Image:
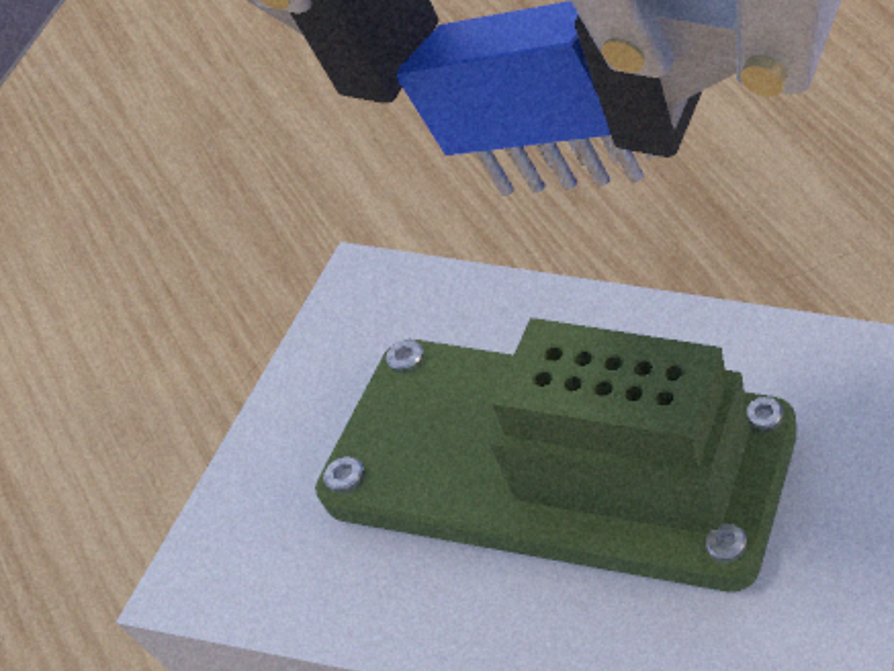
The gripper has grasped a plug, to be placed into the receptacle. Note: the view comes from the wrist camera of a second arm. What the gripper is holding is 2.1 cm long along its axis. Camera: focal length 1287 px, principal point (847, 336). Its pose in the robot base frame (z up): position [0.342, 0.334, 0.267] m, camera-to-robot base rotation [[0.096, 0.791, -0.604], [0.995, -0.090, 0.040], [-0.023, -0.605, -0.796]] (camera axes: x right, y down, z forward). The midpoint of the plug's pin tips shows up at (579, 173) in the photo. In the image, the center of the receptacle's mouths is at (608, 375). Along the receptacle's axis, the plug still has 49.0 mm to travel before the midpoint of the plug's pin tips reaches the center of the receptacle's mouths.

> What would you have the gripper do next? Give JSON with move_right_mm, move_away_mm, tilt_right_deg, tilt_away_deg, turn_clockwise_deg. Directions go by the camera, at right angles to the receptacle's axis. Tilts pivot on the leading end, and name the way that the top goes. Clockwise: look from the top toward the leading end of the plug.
{"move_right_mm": -3.8, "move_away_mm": 4.5, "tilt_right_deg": 13, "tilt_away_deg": -17, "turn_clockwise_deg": -4}
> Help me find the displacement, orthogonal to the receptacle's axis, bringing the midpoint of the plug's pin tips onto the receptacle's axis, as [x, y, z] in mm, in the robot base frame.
[-3.5, -4.7, 0.0]
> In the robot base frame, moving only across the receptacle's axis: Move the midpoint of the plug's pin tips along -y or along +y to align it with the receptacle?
-y
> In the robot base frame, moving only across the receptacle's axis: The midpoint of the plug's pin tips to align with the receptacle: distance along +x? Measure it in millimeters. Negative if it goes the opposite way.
-3.5
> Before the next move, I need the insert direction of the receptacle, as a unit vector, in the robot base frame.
[0.00, 0.00, -1.00]
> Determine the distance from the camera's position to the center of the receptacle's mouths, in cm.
21.0 cm
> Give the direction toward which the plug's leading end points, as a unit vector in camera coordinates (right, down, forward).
[0.32, 0.72, 0.61]
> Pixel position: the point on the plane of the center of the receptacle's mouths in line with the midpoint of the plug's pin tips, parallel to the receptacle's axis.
(637, 390)
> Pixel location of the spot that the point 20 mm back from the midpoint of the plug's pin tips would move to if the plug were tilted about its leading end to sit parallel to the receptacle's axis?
(546, 52)
